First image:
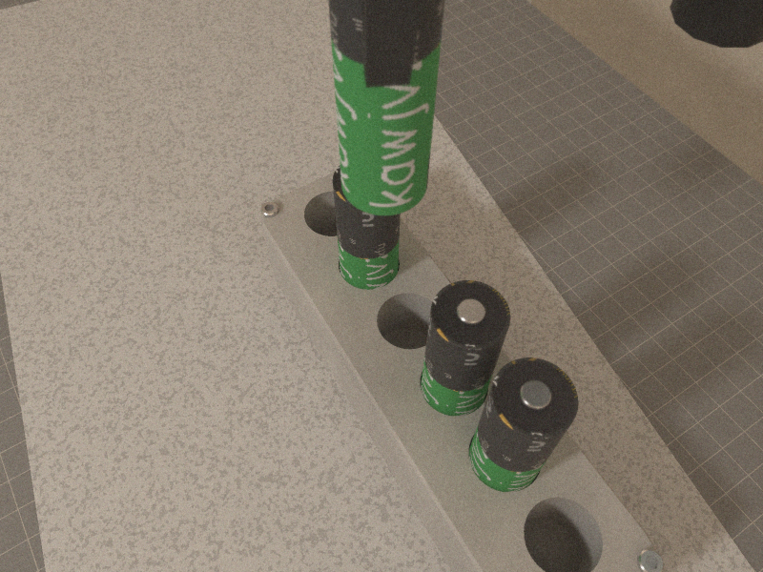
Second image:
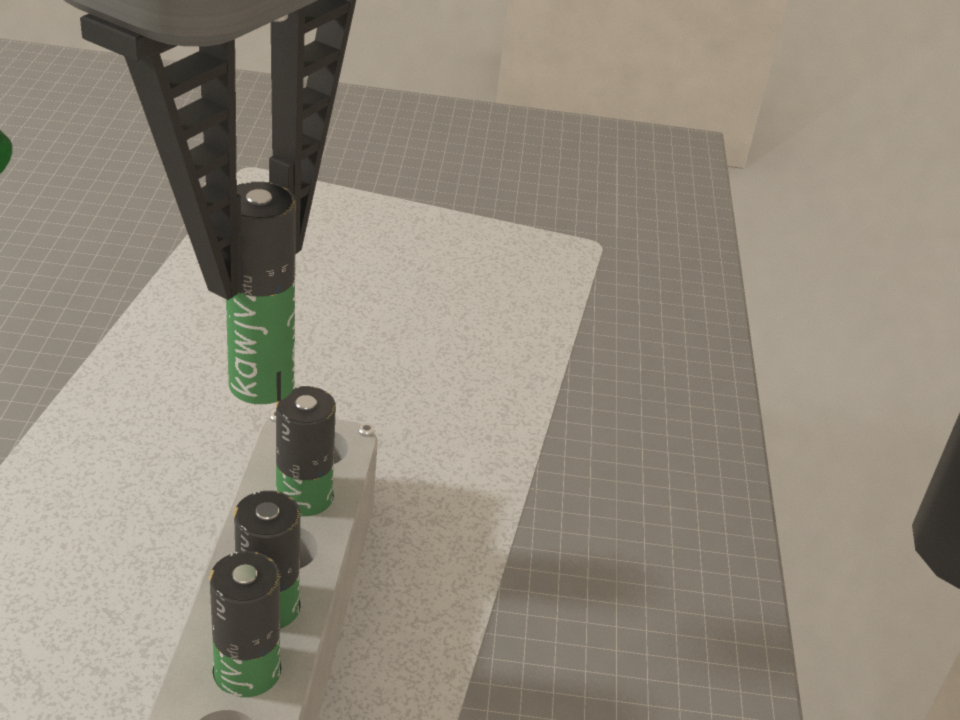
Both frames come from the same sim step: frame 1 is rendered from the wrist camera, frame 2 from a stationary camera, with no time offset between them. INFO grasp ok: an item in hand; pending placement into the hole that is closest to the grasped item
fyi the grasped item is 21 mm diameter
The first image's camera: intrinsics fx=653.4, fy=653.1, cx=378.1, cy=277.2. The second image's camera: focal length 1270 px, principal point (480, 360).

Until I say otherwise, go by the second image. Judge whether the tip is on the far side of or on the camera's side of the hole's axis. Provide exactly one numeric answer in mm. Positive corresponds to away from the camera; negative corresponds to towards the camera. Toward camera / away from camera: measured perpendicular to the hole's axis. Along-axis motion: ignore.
4.2
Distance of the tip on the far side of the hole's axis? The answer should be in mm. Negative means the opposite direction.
4.2
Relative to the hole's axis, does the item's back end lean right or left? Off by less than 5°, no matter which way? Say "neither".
neither
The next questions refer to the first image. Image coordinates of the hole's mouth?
(409, 320)
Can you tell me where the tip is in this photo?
(384, 182)
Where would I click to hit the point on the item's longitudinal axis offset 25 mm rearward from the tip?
(385, 104)
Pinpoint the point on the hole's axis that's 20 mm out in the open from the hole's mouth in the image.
(411, 288)
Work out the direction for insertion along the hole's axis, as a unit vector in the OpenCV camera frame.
[0.00, 0.55, 0.84]
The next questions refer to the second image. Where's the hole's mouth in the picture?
(287, 547)
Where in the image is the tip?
(261, 384)
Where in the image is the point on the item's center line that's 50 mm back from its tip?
(259, 256)
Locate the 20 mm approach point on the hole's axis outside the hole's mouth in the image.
(287, 508)
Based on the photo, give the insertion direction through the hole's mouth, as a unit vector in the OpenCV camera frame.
[-0.10, 0.78, 0.62]
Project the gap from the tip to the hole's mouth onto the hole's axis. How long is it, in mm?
73.0 mm
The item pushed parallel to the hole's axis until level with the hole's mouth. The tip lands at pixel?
(263, 539)
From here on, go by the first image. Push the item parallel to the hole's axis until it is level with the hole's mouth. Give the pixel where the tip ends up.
(382, 327)
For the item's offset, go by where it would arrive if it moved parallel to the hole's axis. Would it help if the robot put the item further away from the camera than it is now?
Yes
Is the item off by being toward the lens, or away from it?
Toward the lens, 3.4 mm.
